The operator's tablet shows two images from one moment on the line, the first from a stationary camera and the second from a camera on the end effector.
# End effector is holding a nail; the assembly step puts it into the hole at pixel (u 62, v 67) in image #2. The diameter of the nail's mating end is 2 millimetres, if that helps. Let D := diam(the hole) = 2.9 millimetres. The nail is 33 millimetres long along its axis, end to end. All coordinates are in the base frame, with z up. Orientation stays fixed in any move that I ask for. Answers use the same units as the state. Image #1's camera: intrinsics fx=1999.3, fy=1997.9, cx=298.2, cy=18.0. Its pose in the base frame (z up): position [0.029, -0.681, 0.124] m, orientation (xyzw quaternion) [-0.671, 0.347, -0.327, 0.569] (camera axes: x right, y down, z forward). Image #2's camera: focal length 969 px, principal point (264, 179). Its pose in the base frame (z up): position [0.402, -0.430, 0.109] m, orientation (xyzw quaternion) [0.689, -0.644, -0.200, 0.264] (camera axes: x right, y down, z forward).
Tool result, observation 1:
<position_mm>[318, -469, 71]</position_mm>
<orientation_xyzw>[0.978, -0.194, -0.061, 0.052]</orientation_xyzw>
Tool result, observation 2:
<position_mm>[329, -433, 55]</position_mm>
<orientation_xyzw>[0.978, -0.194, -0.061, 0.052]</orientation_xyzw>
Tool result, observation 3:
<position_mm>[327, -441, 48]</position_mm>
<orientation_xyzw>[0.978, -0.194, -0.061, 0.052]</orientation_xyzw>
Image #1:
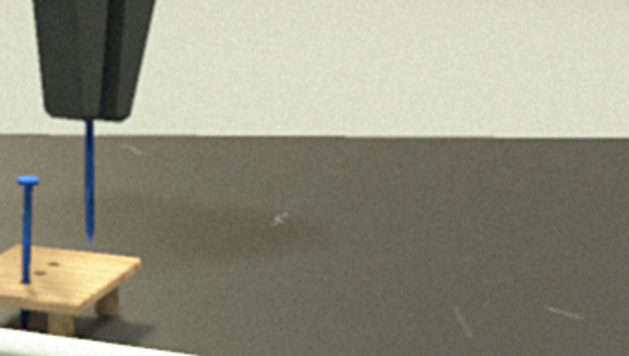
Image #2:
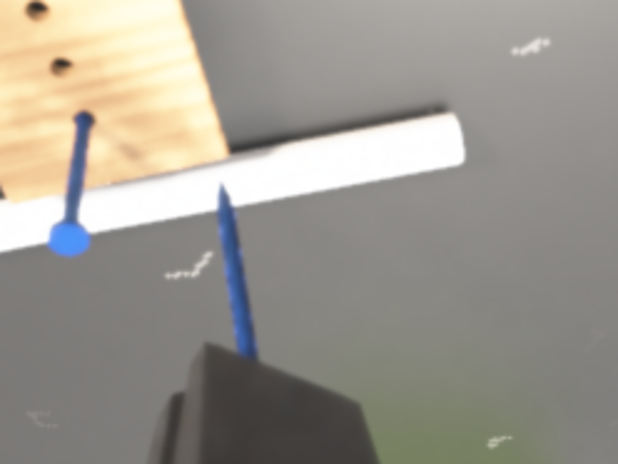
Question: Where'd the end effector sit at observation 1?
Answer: [318, -469, 71]
